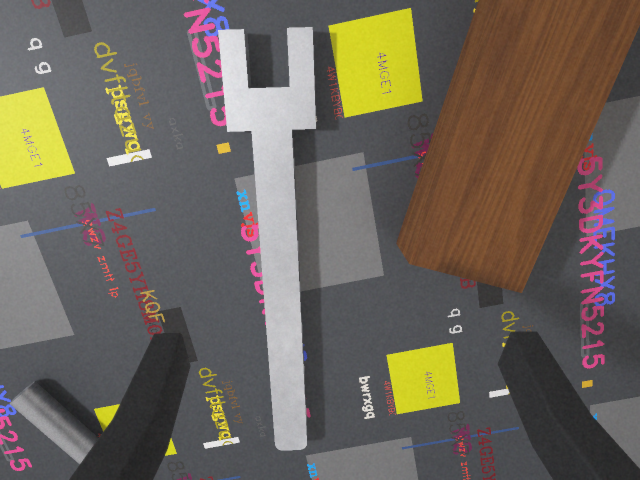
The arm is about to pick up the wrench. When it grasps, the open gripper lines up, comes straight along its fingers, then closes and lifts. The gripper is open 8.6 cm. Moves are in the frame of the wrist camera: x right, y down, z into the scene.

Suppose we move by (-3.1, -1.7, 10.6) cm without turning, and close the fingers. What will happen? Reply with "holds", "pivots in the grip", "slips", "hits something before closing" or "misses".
misses

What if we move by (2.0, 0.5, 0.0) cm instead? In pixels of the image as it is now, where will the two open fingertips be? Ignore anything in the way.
(261, 370) and (577, 368)

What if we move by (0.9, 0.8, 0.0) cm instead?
(220, 382) and (536, 379)

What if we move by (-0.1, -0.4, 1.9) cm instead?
(200, 323) and (473, 322)

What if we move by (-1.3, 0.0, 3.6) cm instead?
(181, 324) and (423, 323)

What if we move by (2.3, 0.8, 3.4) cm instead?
(281, 347) and (526, 346)

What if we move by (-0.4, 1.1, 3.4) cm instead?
(206, 356) and (452, 355)

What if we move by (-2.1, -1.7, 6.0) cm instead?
(181, 271) and (391, 271)

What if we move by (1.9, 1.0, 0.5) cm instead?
(259, 379) and (561, 377)
